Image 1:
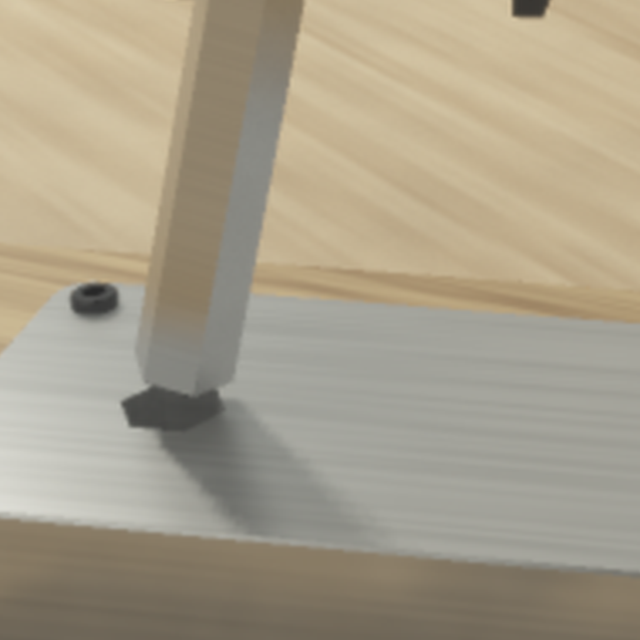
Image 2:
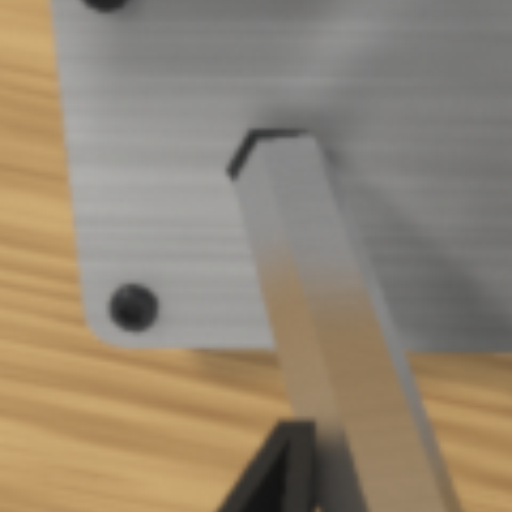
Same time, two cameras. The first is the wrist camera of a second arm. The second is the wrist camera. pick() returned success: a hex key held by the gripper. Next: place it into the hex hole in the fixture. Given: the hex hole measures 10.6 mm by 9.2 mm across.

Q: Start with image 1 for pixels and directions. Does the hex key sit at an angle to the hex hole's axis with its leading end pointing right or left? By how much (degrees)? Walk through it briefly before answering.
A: Leading end at (182,372)
30 mm back along its center line: (232,92)
If it were straight, that would be at (163,78)
The difference has a component of 68.1 px right
At about 11.18 px/mm, that's 68.1 / 11.18 = 6.1 mm
Its tail end leans asin(6.1 / 30) = 12° that way, so its leading end points left
Answer: Left, 12°
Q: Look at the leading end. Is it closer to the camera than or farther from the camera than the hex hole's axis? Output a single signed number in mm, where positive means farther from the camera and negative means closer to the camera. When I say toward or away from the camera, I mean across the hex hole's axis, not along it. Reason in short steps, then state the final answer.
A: Image 1: leading end at (182,372), hex hole at (173,406)
Image 2: leading end at (285,175), hex hole at (279,171)
Let g be the gap along the axis, d the offset away from image 1's camera, and s the offset to the right in image 1
s ≈ 1.1 mm
In image 1 it looks 3.1 mm out along the axis: 0.88 g + 0.48 d = 3.1
In image 2 it looks 0.3 mm out along the axis: 0.48 g - 0.75 d - 0.46 s = 0.3
Solving: g = 3.0 mm, d = 0.9 mm
Answer: 0.9
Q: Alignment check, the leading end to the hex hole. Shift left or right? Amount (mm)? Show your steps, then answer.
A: Leading end at (182,372), hex hole at (173,406)
Gap along the axis ≈ 3.1 mm
Pushed straight in, it lands at (184,400)
Its miss has a component of 12.1 px right
Scale that way ≈ 10.68 px/mm
Offset = 12.1 / 10.68 = 1.1 mm
Answer: Left, 1.1 mm
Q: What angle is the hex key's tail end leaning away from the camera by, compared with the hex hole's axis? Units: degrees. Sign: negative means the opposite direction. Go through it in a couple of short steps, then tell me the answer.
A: If it were straight, the hex key would be seen about 62° from end-on
It's seen about 57° from end-on
Its tail end leans 62 - 57 = 5° closer to the camera, so its leading end points farther from the camera
Answer: -5
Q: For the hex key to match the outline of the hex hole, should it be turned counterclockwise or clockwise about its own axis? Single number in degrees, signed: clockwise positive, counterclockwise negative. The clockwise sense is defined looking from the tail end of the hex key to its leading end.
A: 0
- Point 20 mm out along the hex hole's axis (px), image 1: (159,214)
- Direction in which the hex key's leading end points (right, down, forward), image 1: [-0.22, 0.90, 0.37]
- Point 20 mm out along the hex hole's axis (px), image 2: (261,281)
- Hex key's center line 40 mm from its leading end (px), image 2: (367,437)
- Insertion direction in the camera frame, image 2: [0.04, -0.50, 0.86]
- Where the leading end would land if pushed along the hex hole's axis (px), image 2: (287,160)
